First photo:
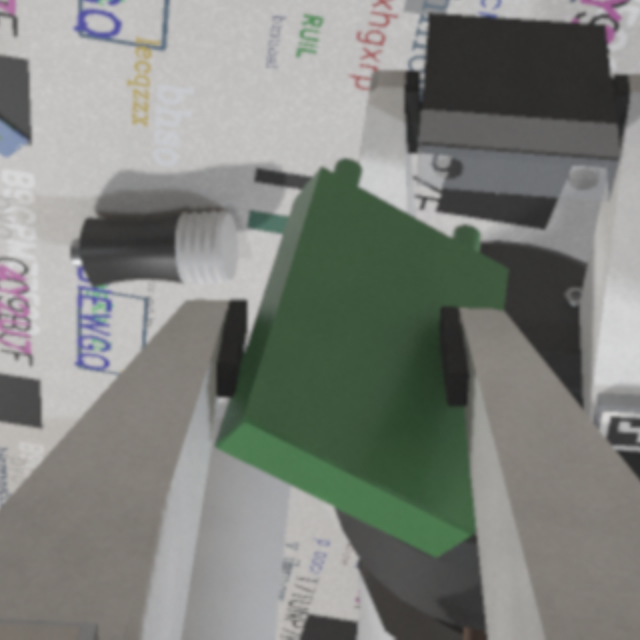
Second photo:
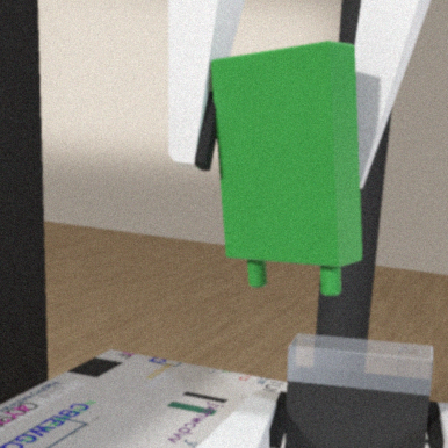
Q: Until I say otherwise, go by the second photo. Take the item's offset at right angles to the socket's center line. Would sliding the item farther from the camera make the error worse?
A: Yes
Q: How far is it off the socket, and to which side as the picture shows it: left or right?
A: 15 mm to the left
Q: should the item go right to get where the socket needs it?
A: yes
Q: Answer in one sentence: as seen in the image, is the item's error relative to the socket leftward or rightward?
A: Its error is leftward.
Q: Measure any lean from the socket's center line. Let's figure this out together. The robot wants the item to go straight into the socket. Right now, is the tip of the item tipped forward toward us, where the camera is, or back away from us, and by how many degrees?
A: Forward toward us, 1.7 degrees.
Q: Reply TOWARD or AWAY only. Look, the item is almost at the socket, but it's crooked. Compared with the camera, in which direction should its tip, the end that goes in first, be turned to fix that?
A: AWAY
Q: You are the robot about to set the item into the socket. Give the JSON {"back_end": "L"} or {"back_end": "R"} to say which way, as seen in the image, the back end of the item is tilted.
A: {"back_end": "L"}
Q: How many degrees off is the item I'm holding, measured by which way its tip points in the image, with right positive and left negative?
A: 5.6°
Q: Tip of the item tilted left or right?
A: Right
